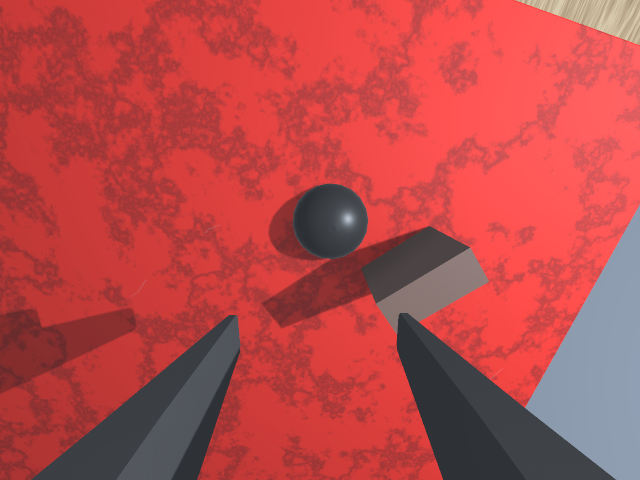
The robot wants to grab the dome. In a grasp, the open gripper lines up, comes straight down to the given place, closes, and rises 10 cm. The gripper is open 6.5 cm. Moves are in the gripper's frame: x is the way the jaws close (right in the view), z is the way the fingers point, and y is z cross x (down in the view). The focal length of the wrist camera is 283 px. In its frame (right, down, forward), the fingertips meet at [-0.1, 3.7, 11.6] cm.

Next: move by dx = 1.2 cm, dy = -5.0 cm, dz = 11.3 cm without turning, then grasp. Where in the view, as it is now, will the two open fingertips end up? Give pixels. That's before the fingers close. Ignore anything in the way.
[289, 187] and [376, 186]

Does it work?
No.
